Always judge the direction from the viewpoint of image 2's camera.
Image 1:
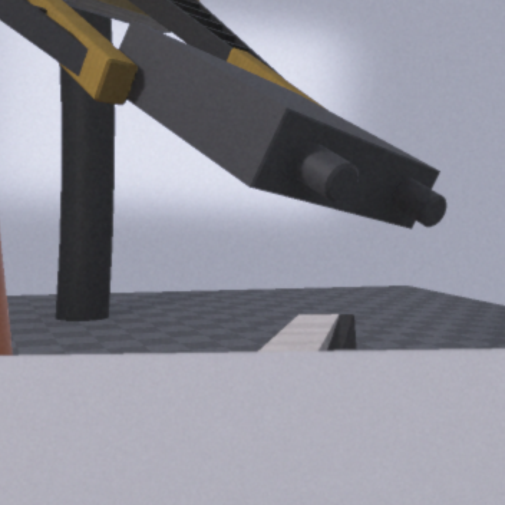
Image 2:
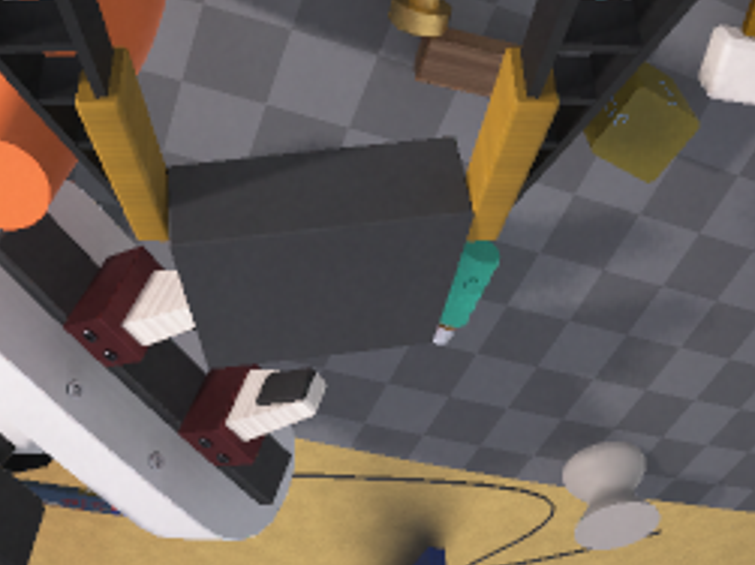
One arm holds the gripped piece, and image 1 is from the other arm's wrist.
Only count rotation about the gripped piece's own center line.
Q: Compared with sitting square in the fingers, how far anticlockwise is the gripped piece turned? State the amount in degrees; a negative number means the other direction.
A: +7
